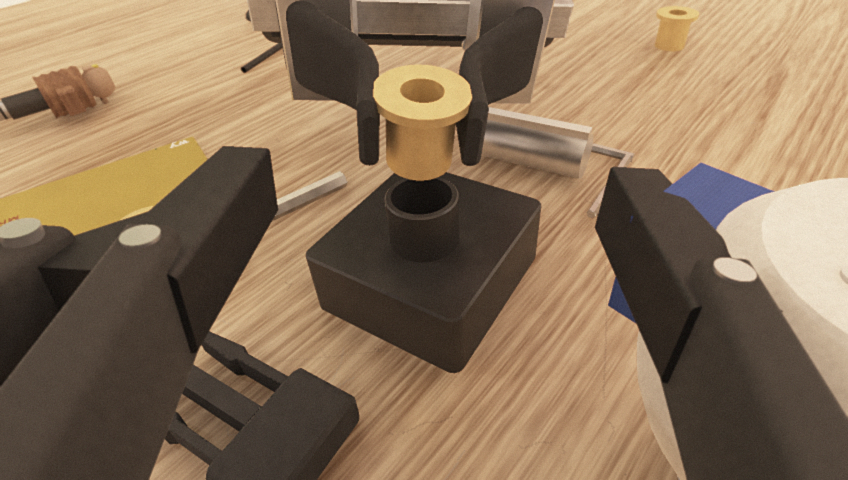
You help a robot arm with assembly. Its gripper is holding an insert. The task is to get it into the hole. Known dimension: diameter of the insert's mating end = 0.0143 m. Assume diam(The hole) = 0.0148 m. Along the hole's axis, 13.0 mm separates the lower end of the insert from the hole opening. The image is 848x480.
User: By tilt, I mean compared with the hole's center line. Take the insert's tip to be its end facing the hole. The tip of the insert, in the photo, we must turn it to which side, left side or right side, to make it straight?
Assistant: right
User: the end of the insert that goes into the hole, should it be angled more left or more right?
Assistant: right
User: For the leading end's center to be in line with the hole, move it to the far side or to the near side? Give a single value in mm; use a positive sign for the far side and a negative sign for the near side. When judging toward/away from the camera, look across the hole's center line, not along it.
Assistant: 4.2
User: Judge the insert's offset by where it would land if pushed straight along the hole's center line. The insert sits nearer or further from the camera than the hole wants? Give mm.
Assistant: Nearer, 4.2 mm.
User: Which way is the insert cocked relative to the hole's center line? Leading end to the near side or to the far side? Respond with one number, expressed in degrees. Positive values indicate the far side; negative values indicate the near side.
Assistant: 7
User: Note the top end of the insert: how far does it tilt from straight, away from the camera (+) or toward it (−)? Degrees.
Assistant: -7°
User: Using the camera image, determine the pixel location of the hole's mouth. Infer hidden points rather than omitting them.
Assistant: (421, 195)
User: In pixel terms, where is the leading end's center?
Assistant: (418, 158)
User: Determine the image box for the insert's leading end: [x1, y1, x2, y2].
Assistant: [386, 138, 451, 180]
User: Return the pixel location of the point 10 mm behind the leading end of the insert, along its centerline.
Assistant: (420, 119)
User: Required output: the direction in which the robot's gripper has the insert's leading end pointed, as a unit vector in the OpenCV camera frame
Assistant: [-0.05, 0.68, 0.74]
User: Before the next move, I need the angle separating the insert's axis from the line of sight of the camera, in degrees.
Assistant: 51
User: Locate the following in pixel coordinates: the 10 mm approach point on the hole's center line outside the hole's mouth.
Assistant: (418, 159)
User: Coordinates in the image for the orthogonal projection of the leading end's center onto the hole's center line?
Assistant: (417, 148)
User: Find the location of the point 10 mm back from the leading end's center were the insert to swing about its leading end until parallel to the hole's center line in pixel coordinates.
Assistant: (415, 116)
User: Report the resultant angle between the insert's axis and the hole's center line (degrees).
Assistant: 9
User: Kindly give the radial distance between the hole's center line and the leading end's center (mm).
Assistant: 4.2
